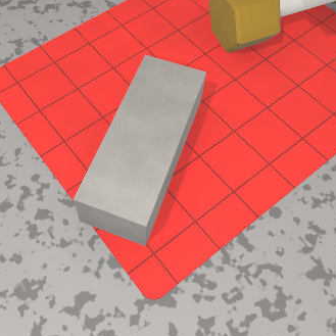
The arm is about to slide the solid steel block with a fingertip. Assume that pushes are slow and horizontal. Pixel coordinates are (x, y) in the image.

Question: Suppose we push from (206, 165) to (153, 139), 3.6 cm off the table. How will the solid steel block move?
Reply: It slides along with almost no turn.
